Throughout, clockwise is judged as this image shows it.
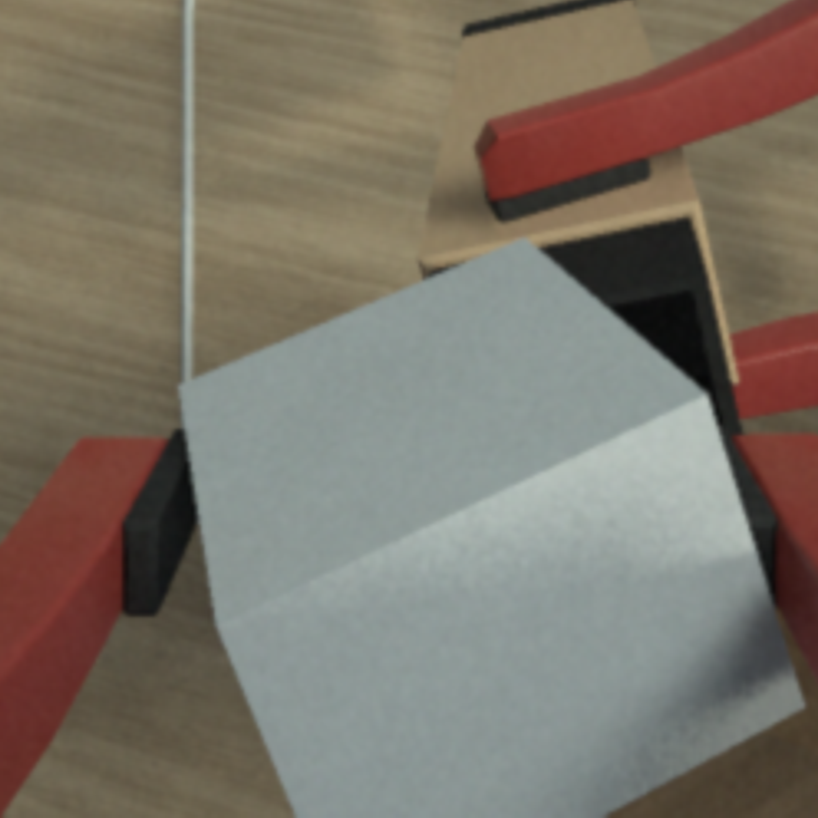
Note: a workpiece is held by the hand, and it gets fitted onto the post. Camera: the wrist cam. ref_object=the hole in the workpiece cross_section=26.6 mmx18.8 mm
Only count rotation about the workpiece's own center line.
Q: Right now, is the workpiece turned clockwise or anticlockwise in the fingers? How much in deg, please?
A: 18.8° anticlockwise
